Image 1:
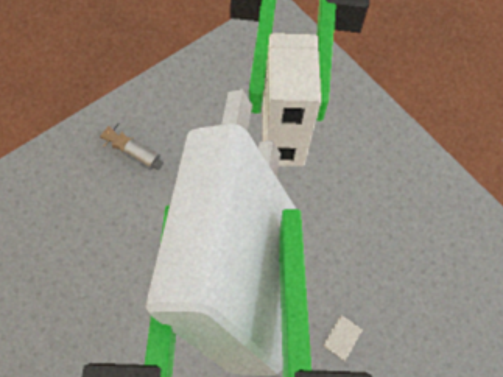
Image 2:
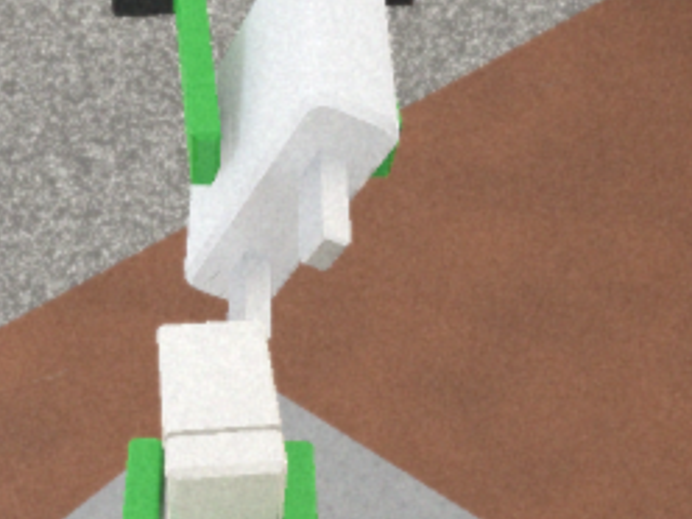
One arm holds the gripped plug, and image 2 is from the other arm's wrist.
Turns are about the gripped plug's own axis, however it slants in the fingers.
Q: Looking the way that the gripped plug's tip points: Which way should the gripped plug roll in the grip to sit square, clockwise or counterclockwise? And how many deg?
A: 24.4° clockwise

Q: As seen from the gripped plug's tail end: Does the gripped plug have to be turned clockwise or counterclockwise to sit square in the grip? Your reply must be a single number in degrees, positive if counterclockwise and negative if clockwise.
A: -24.4
